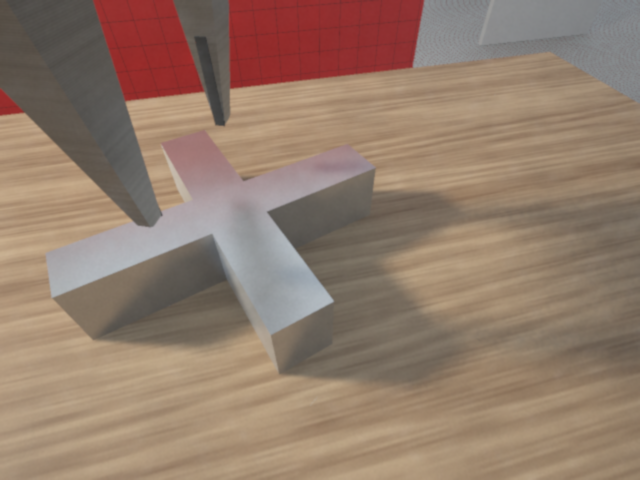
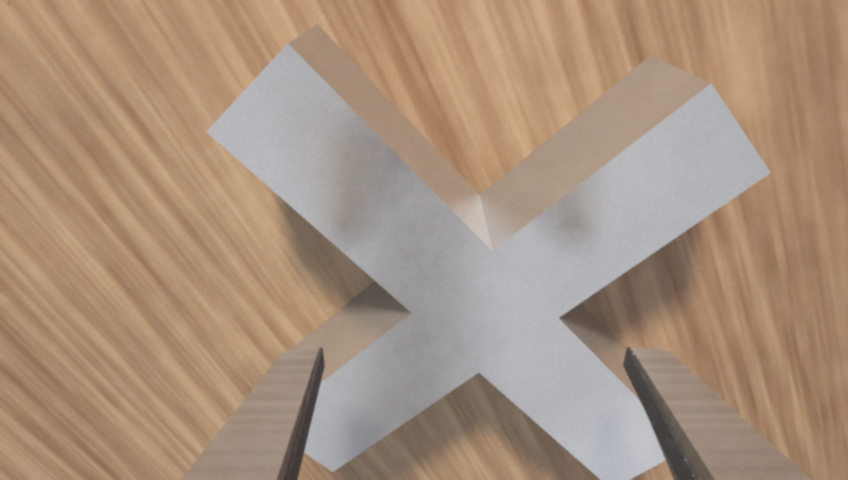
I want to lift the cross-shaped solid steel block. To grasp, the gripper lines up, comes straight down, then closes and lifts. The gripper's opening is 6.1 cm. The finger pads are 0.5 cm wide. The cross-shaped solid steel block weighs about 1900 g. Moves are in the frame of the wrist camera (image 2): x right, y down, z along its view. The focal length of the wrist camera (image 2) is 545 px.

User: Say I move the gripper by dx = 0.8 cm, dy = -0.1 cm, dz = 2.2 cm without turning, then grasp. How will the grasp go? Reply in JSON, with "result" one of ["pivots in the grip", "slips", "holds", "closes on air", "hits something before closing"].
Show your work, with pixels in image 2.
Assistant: Open fingertips: (374, 333) and (624, 333)
Their height above the table: 4.0 cm
Way in: clear.
Between the pads: nothing. They close 0.6 cm short of it.
Answer: {"result": "closes on air"}

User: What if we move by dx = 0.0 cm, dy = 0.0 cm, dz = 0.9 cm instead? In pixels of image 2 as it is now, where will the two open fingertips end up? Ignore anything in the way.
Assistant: (331, 347) and (609, 347)

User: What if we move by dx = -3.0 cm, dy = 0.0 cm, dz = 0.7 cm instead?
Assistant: (190, 349) and (473, 349)

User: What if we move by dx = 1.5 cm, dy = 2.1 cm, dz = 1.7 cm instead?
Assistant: (400, 429) and (660, 429)

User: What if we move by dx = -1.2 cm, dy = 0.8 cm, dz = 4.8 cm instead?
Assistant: (312, 350) and (522, 349)
